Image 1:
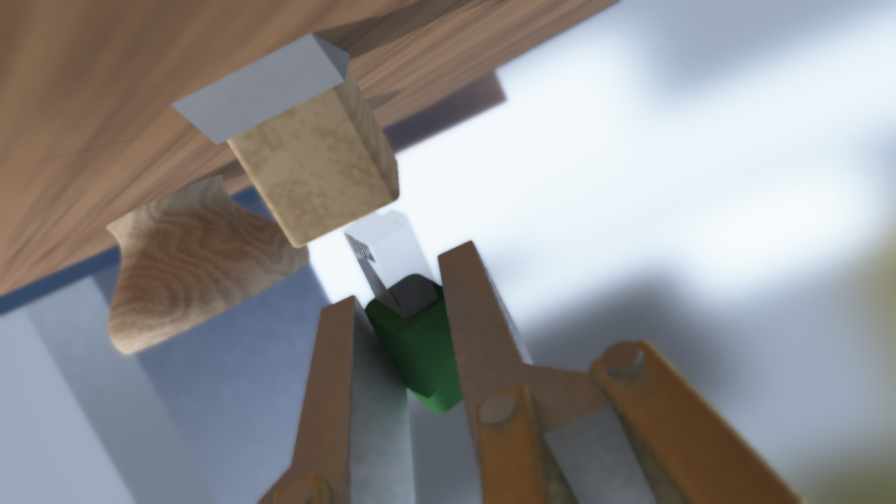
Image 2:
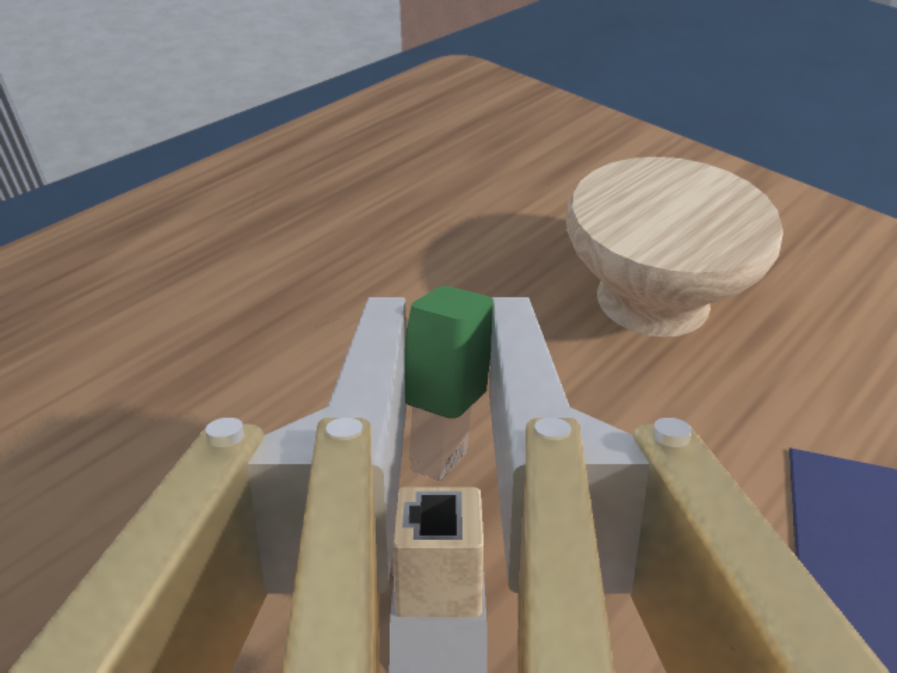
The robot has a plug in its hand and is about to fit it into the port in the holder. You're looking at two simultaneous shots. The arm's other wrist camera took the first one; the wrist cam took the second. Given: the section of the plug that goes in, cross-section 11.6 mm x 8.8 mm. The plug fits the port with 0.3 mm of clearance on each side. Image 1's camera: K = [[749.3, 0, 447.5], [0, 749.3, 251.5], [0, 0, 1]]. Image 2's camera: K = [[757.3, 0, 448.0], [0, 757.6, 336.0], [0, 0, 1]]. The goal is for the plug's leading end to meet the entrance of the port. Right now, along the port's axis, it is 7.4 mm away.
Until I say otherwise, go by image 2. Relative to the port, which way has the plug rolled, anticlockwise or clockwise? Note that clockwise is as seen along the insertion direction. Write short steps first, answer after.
Across its tip, its midline runs from (419, 455) to (458, 469)
Matched to the port, that would run from (416, 461) to (460, 464)
So it's rolled about 27° clockwise
Answer: Clockwise

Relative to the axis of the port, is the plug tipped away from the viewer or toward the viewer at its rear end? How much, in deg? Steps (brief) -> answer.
If it were straight, the plug would be seen about 54° from end-on
It's seen about 57° from end-on
Its rear end leans 57 - 54 = 3° away from the viewer, so its tip points toward the viewer
Answer: Away, 3°

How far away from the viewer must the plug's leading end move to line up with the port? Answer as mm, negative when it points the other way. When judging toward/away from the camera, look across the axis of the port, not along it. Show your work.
Image 2: tip at (438, 462), port at (438, 514)
Image 1: tip at (372, 226), port at (349, 203)
Let g be the gap along the axis, d the offset away from image 2's camera, and s the offset to the right in image 2
s ≈ 0.2 mm
In image 2 it looks 10.0 mm out along the axis: 0.76 g + 0.64 d = 10.0
In image 1 it looks 5.1 mm out along the axis: 0.95 g - 0.29 d - 0.07 s = 5.1
Solving: g = 7.5 mm, d = 6.8 mm
Answer: -6.8

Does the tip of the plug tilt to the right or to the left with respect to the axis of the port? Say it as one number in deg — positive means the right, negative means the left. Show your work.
Tip at (438, 462)
30 mm back along its center line: (451, 324)
If it were straight, that would be at (437, 327)
The difference has a component of 13.2 px to the right
At about 5.48 px/mm, that's 13.2 / 5.48 = 2.4 mm
Its rear end leans asin(2.4 / 30) = 5° that way, so its tip points to the left
Answer: -5
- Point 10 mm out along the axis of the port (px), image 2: (438, 473)
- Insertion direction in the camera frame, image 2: [0.00, 0.89, 0.45]
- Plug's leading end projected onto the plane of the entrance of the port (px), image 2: (439, 492)
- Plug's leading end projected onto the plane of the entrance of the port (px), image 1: (350, 188)

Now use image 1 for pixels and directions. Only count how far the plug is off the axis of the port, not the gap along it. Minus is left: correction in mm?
-1.3 mm

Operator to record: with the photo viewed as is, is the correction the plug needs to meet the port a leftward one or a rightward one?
Leftward

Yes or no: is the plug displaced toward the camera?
No
